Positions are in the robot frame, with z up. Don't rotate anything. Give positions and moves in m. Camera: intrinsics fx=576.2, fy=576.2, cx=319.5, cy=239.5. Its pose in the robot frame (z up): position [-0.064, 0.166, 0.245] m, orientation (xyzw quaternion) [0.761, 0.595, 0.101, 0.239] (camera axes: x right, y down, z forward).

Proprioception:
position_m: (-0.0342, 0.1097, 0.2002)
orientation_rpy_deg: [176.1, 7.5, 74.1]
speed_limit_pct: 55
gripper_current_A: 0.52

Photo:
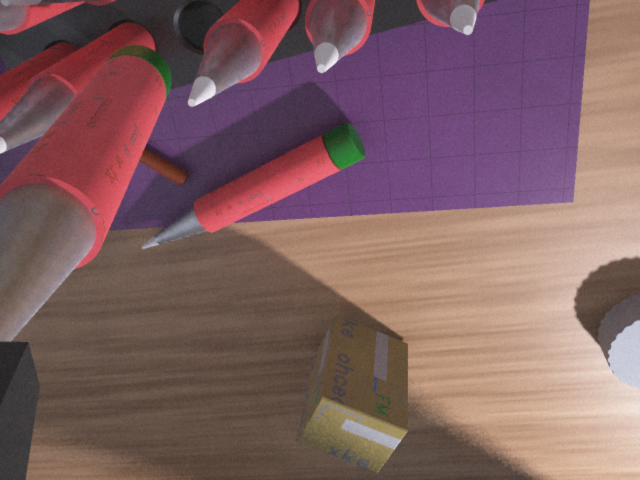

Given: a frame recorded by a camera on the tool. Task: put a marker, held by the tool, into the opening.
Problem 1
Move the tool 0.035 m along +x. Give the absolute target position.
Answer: (0.0008, 0.1097, 0.2002)
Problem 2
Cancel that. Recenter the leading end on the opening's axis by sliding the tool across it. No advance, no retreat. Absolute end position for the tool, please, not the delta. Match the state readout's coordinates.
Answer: (-0.0329, 0.1078, 0.2001)
